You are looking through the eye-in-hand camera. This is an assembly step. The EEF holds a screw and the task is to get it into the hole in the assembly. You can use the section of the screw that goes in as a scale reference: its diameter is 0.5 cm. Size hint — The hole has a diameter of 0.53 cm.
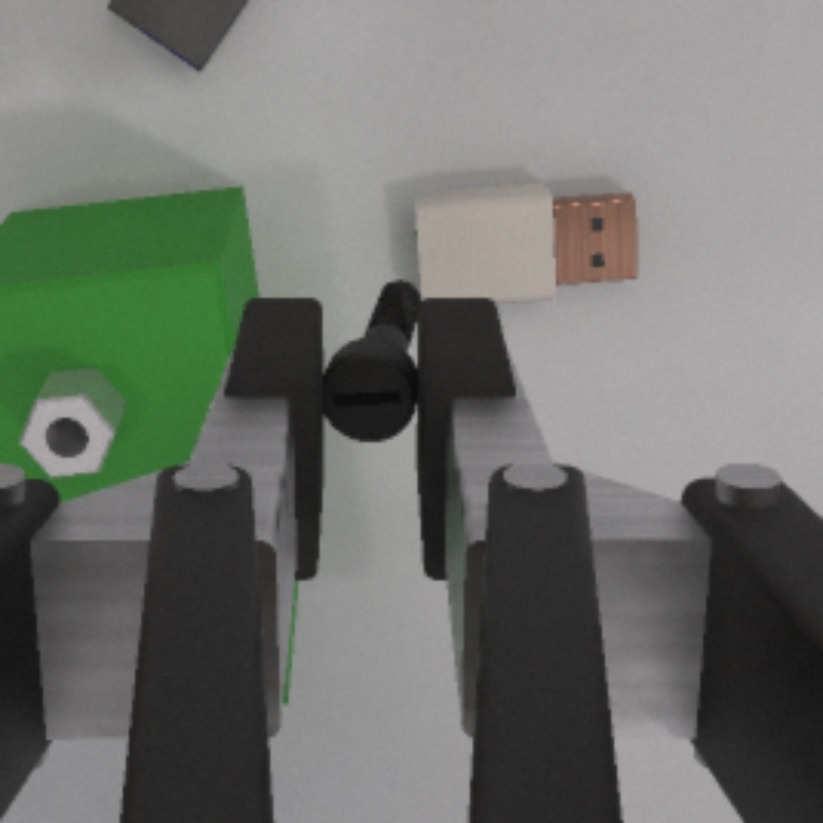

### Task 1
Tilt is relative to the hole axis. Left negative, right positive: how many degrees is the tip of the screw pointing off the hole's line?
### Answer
7°
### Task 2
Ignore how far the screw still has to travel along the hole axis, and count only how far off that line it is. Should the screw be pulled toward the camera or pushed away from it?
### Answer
pushed
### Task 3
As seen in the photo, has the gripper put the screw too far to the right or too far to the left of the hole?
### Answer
It has put it too far to the right.
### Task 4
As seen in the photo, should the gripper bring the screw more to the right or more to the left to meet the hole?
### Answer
It should bring it more to the left.
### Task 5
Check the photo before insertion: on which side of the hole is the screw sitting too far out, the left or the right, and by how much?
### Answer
The right, 34.3 mm
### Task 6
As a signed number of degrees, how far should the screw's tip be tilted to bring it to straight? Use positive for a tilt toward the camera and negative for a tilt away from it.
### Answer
-2°
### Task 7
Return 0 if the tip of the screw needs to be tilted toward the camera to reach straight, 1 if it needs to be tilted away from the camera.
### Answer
1
